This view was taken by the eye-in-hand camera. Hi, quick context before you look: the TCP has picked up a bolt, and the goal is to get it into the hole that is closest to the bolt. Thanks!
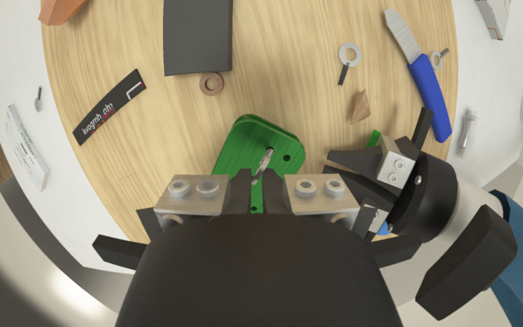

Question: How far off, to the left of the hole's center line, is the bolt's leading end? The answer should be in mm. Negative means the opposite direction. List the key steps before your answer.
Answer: Leading end at (270, 151), hole at (270, 150)
Gap along the axis ≈ 1.4 mm
Pushed straight in, it lands at (270, 150)
Its miss has a component of 0.0 px to the right
Scale that way ≈ 1.74 px/mm
Offset = 0.0 / 1.74 = 0.0 mm
So: 0.0
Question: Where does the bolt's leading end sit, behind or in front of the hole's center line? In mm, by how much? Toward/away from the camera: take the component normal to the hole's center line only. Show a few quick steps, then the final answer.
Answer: Leading end at (270, 151), hole at (270, 150)
Gap along the axis ≈ 1.4 mm
Pushed straight in, it lands at (270, 150)
Its miss has a component of 0.3 px away from the viewer
Scale that way ≈ 1.57 px/mm
Offset = 0.3 / 1.57 = 0.2 mm
So: behind, 0.2 mm
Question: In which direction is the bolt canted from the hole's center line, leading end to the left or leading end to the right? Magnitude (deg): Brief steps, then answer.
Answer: Leading end at (270, 151)
20 mm back along its center line: (261, 168)
If it were straight, that would be at (272, 169)
The difference has a component of 11.6 px to the left
At about 2.08 px/mm, that's 11.6 / 2.08 = 5.6 mm
Its rear end leans asin(5.6 / 20) = 16° that way, so its leading end points to the right
So: right, 16 degrees
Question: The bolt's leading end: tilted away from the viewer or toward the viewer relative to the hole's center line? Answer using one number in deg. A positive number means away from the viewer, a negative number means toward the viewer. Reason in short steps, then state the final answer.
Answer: Leading end at (270, 151)
20 mm back along its center line: (261, 168)
If it were straight, that would be at (272, 169)
The difference has a component of 1.6 px toward the viewer
At about 1.8 px/mm, that's 1.6 / 1.8 = 0.9 mm
Its rear end leans asin(0.9 / 20) = 3° that way, so its leading end points away from the viewer
So: 3
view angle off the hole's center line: 25 degrees
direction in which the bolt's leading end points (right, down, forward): [0.26, -0.47, 0.85]
